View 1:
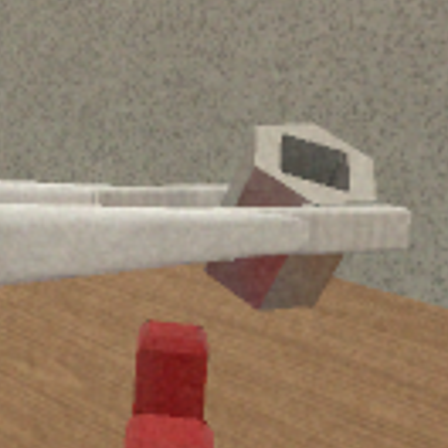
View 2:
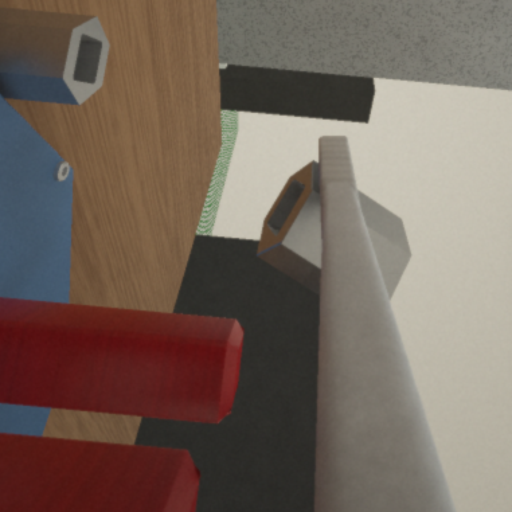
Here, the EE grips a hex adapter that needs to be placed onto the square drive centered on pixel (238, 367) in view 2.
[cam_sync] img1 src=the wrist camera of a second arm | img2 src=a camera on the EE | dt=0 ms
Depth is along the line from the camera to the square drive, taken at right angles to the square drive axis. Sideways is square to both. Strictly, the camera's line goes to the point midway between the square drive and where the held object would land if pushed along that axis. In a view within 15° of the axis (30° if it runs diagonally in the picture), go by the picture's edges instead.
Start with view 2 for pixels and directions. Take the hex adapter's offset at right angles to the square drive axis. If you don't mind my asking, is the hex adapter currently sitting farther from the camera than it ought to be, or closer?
farther
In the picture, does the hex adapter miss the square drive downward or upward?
It misses upward in the picture.
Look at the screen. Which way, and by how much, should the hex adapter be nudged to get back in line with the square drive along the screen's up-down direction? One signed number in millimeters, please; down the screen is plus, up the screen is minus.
+31.3 mm
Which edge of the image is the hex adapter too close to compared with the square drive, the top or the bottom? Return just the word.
top
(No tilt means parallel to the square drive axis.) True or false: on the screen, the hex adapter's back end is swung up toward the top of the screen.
False
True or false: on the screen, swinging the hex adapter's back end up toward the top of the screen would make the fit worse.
False
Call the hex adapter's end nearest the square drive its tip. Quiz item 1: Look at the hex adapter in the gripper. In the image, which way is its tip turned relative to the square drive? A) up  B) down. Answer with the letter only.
A
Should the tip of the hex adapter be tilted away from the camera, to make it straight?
Yes
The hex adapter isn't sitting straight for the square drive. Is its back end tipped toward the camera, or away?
Away
